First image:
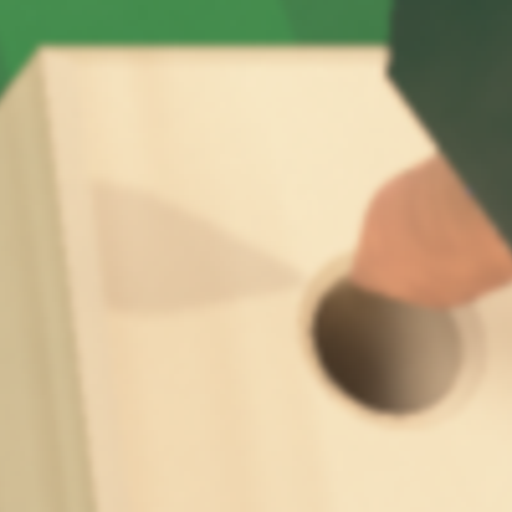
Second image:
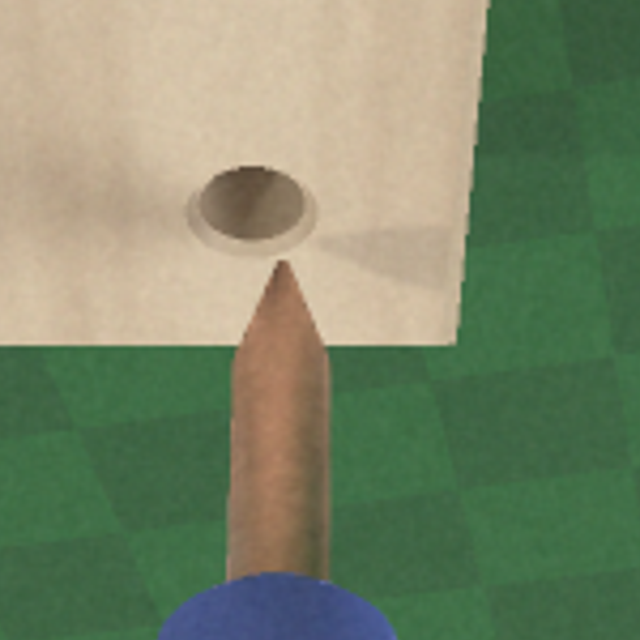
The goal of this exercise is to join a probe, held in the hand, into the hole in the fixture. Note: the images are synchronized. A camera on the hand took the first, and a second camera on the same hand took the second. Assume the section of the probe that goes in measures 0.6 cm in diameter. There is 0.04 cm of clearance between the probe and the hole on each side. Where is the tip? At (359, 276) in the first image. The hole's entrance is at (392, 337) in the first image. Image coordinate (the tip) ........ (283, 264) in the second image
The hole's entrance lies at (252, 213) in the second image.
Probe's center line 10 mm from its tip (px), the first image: (442, 233)
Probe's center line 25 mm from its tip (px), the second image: (278, 563)
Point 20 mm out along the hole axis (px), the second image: (250, 463)
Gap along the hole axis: 2 mm
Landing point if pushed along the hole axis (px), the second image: (282, 236)
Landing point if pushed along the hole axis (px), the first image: (341, 290)
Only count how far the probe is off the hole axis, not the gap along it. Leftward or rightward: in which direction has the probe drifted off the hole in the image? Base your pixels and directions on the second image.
Rightward
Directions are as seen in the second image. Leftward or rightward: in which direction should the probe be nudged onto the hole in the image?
Leftward
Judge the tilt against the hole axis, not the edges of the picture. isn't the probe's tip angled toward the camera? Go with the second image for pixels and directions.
no
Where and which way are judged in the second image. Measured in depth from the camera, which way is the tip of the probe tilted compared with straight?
Away from the camera
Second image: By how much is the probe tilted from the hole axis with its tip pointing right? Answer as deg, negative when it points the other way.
1
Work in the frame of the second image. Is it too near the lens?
No
